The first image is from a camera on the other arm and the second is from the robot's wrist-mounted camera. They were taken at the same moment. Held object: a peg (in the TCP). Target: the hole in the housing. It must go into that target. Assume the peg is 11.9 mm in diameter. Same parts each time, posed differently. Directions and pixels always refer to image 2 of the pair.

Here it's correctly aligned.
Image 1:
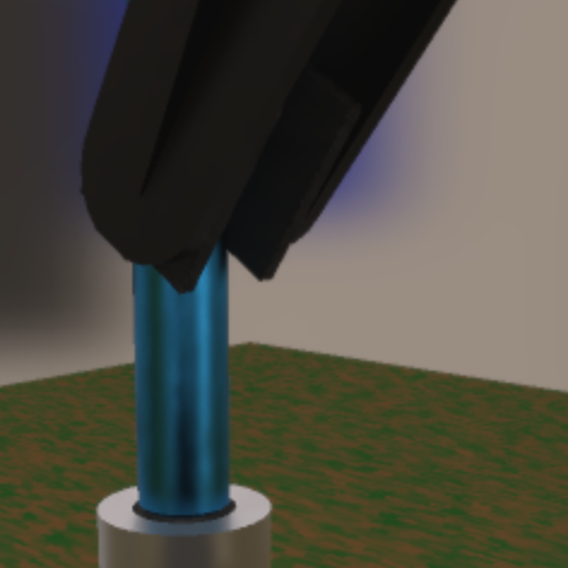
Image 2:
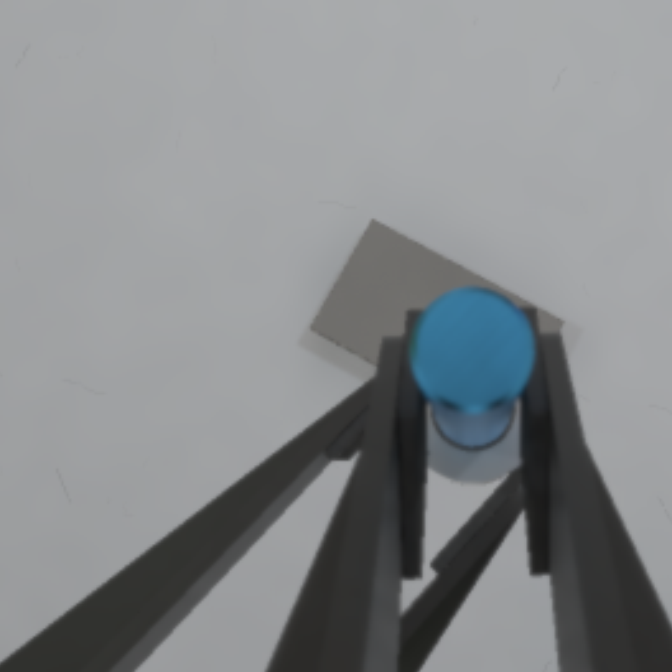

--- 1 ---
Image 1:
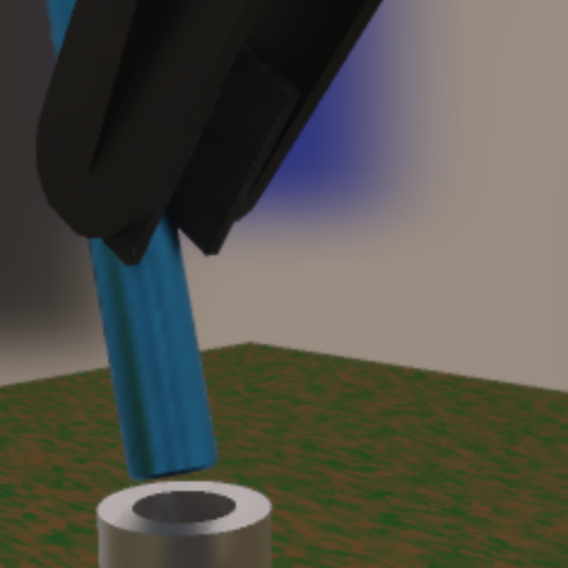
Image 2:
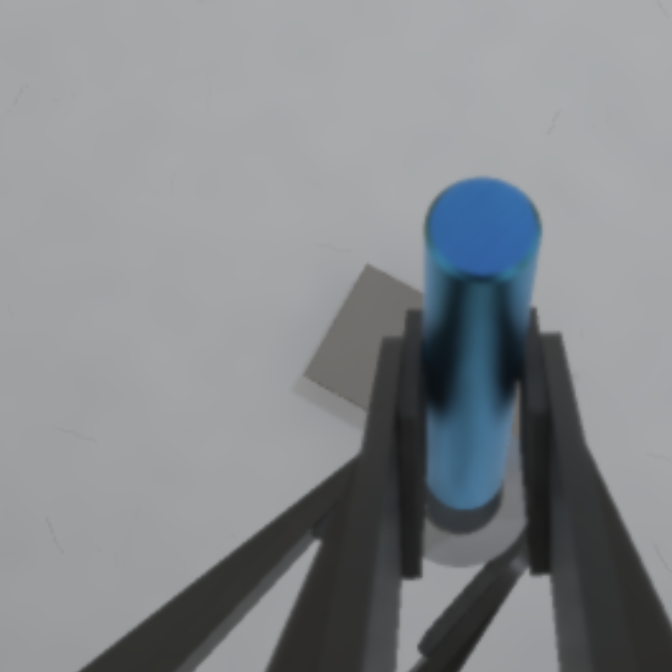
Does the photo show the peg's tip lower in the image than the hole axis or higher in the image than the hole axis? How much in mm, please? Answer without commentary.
2 mm higher
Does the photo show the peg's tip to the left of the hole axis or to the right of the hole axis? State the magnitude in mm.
1 mm right

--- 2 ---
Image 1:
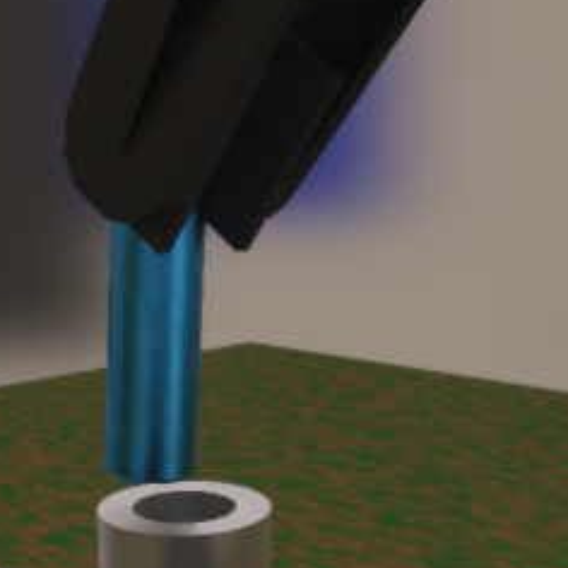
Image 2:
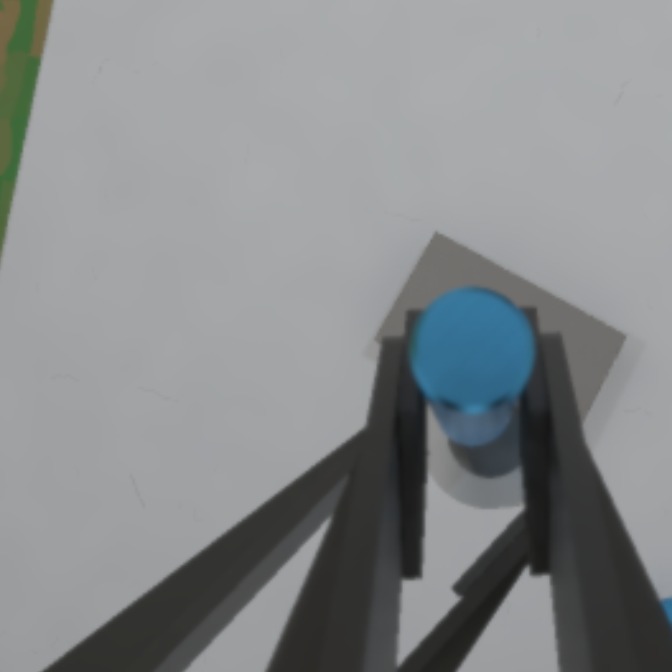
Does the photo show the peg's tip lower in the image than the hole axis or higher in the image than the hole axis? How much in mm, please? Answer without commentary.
4 mm higher
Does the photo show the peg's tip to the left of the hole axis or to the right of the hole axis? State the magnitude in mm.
2 mm left

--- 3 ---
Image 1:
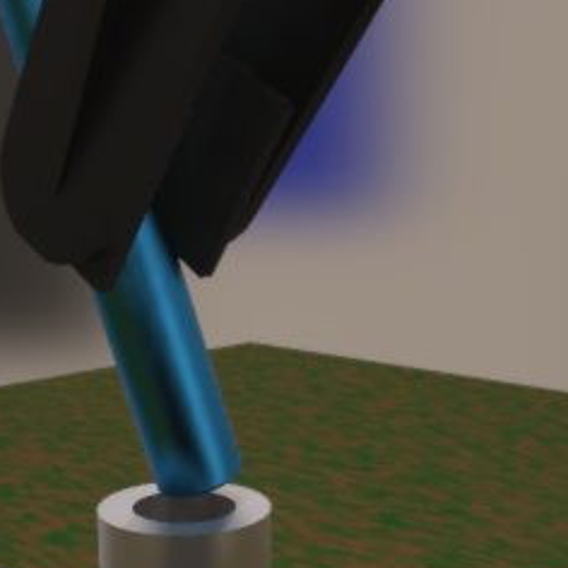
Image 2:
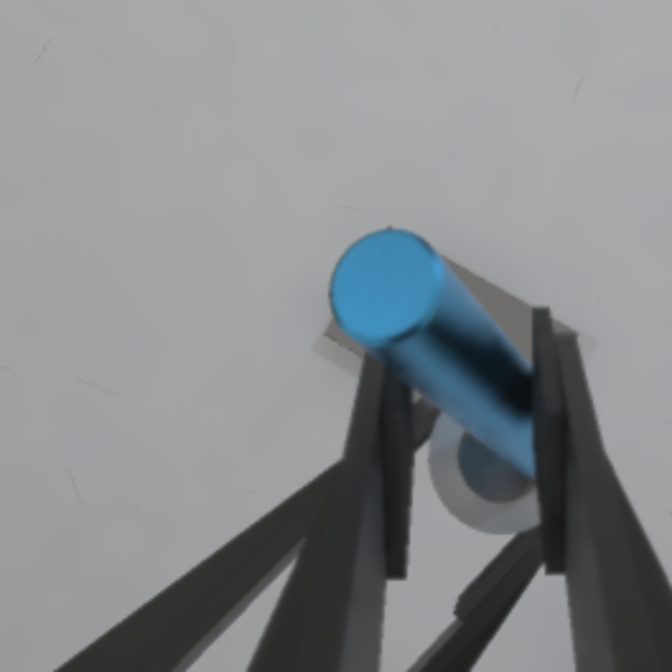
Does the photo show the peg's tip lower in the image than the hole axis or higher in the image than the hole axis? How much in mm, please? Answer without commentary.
3 mm higher
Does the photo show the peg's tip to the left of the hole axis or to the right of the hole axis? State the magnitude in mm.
6 mm right
